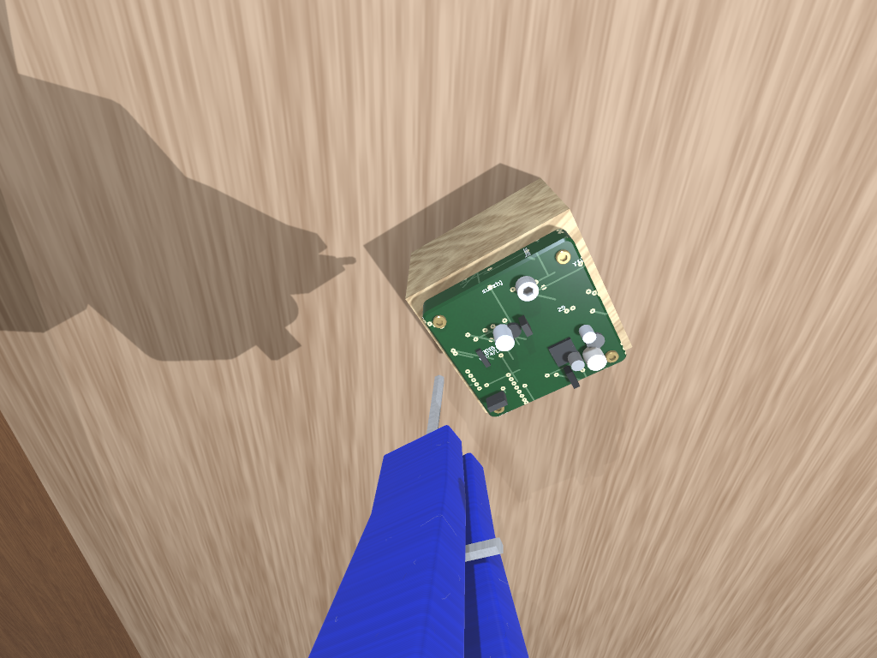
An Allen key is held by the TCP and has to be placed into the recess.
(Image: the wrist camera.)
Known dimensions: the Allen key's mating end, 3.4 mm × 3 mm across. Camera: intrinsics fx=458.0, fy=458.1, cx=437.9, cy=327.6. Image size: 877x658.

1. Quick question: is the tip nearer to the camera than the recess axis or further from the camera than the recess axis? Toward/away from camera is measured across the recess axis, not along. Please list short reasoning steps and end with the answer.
Tip at (439, 378), recess at (528, 291)
Gap along the axis ≈ 22.3 mm
Pushed straight in, it lands at (439, 342)
Its miss has a component of 33.2 px further from the camera
Scale that way ≈ 2.45 px/mm
Offset = 33.2 / 2.45 = 13.6 mm
=> Further

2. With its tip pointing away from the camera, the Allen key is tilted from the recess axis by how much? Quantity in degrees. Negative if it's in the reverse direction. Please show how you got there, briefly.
Tip at (439, 378)
20 mm back along its center line: (433, 425)
If it were straight, that would be at (440, 419)
The difference has a component of 5.0 px further from the camera
At about 2.68 px/mm, that's 5.0 / 2.68 = 1.9 mm
Its back end leans asin(1.9 / 20) = 5° that way, so its tip points nearer to the camera
=> -5

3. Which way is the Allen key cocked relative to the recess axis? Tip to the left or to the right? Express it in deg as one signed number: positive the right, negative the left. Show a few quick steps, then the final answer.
Tip at (439, 378)
20 mm back along its center line: (433, 425)
If it were straight, that would be at (440, 419)
The difference has a component of 8.4 px to the left
At about 3.43 px/mm, that's 8.4 / 3.43 = 2.4 mm
Its back end leans asin(2.4 / 20) = 7° that way, so its tip points to the right
=> +7
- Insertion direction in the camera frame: [-0.01, -0.50, 0.87]
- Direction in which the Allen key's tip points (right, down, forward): [0.09, -0.59, 0.80]
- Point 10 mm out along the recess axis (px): (533, 304)
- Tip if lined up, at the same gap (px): (541, 323)
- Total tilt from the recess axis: 9°
